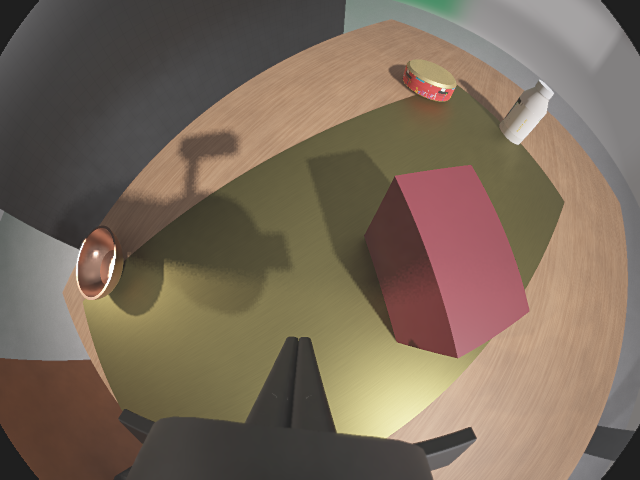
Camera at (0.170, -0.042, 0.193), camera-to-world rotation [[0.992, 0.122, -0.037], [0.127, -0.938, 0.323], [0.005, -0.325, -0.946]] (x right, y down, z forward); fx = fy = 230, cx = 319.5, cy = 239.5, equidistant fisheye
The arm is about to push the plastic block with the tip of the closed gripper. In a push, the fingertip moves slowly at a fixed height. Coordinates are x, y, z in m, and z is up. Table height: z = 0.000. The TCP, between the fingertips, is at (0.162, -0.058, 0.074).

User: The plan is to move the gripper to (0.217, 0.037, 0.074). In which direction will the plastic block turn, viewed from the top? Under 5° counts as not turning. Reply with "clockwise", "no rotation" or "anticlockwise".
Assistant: clockwise

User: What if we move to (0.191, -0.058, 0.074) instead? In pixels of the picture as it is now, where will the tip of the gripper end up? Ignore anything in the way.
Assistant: (355, 349)

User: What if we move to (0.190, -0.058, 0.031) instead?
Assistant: (343, 340)

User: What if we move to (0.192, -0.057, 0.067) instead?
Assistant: (355, 345)

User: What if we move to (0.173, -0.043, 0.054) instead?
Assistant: (323, 317)

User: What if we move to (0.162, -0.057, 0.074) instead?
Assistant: (297, 341)

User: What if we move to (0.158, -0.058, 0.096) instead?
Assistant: (284, 347)
